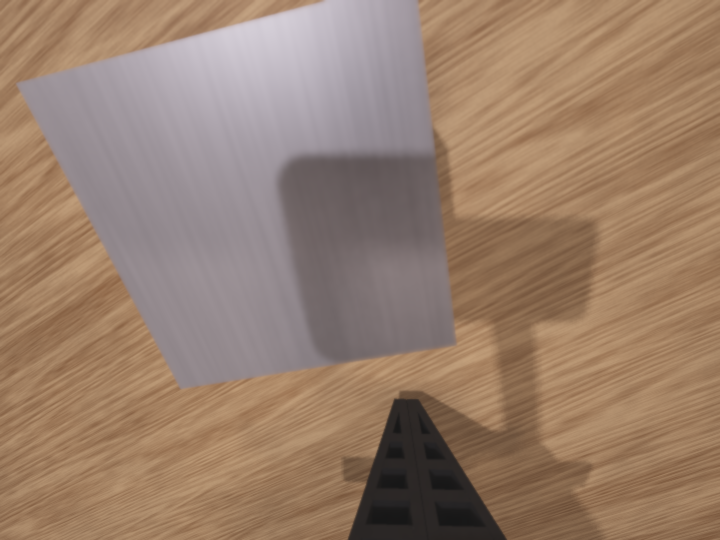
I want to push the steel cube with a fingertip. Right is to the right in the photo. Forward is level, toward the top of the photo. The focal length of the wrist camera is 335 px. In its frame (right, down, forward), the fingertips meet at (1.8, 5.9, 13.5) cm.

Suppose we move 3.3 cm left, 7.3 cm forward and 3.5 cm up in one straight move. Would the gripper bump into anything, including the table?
Yes.

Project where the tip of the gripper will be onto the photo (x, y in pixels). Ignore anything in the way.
(291, 295)

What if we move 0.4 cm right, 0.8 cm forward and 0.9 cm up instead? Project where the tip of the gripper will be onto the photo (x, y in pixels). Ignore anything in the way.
(420, 419)
